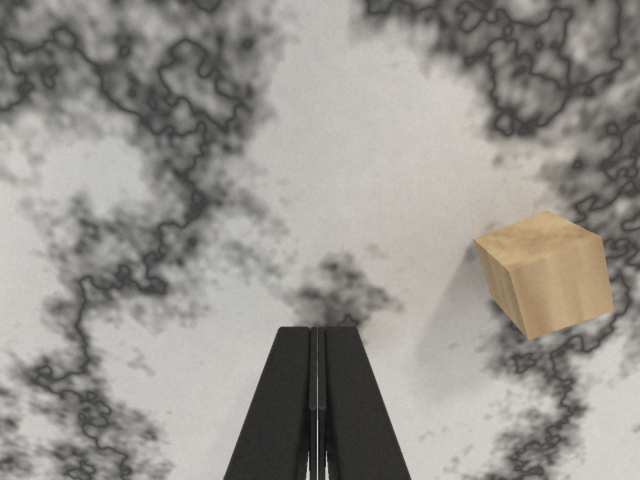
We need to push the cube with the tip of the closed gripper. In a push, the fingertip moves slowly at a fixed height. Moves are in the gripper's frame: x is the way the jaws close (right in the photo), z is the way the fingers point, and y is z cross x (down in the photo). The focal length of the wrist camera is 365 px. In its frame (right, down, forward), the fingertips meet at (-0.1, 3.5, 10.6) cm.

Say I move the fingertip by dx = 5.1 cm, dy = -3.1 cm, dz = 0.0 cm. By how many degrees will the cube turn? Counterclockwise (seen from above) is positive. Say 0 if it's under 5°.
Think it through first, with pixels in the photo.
The push goes from (317, 361) to (513, 265).
In the photo, it goes mostly right.
The center of mass is at (538, 271). Projected to the push's height, it's at (546, 278).
The push's line passes above the center of mass.
Pushing right, above the center of mass, turns it clockwise.
Answer: -25

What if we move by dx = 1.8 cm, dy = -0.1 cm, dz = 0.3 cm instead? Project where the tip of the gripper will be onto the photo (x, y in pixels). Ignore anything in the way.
(377, 350)

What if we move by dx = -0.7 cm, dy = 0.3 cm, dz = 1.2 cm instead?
(296, 342)
